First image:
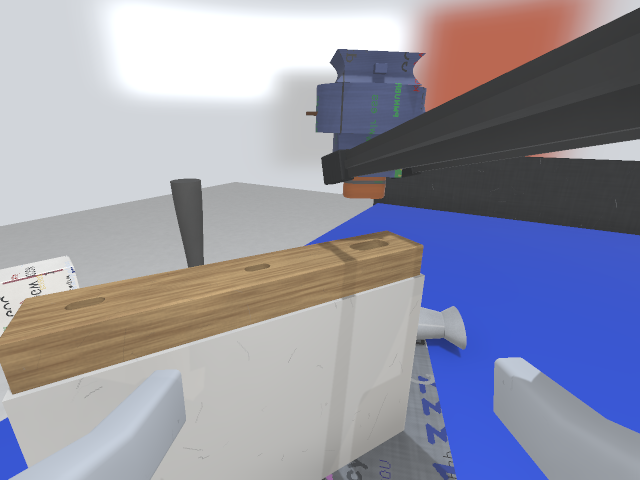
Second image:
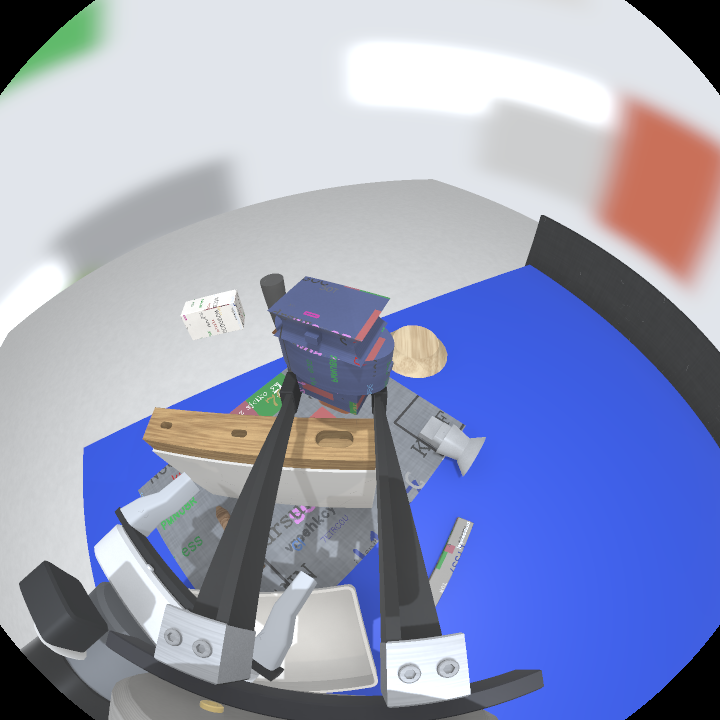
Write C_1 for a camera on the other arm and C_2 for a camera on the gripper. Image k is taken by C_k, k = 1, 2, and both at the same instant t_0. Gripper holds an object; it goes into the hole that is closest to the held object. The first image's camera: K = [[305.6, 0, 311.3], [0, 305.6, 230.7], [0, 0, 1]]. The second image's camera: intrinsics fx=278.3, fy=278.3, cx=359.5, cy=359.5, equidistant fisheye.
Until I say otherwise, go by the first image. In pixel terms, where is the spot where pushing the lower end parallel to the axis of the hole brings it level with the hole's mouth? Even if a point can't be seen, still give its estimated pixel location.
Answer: [360, 237]
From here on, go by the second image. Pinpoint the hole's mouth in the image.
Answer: [334, 438]
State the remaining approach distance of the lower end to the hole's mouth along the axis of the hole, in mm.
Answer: 21.6 mm
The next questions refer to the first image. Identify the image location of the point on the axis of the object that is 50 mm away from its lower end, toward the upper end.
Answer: [371, 87]
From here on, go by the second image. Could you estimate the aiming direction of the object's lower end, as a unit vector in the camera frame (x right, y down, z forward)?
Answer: [-0.02, 0.67, 0.74]
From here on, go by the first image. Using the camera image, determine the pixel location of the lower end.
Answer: [363, 196]
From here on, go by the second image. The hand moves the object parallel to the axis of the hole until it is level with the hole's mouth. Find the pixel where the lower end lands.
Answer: [339, 422]
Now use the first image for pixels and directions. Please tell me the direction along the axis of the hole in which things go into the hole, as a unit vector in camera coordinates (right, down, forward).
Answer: [-0.01, 0.95, 0.31]
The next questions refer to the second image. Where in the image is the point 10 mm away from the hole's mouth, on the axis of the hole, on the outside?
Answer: [332, 430]
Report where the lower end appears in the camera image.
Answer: [336, 402]
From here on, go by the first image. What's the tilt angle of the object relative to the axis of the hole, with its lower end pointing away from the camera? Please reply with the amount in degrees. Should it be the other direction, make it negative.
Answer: -1
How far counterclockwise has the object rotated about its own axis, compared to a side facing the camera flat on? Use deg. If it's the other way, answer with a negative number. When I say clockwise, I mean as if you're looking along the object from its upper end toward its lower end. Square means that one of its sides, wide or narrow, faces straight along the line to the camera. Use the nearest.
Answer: 14
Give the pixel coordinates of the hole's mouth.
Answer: [369, 244]
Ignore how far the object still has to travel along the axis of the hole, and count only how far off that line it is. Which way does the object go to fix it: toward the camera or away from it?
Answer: Toward the camera, 9.4 mm.
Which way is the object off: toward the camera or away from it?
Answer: Away from the camera, 9.4 mm.
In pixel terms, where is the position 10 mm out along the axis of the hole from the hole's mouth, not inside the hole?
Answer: [370, 224]
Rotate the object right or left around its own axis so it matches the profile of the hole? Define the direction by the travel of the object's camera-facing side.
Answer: right
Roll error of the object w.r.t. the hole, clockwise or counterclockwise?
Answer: clockwise
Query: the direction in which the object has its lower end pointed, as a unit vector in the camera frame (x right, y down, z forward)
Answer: [-0.03, 0.95, 0.30]
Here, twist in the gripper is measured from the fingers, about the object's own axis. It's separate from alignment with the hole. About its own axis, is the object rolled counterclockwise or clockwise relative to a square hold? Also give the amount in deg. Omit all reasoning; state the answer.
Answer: clockwise, 24°
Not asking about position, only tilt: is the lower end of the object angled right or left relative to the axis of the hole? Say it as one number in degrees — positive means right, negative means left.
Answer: -1
